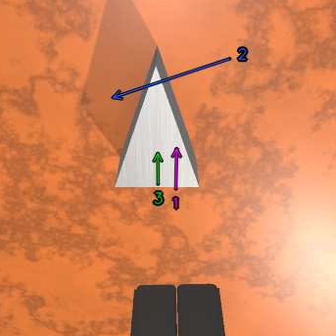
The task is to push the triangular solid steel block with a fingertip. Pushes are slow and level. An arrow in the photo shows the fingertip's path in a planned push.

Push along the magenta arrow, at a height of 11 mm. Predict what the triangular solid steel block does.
It slides, and turns counterclockwise by about 10° (seen from above).
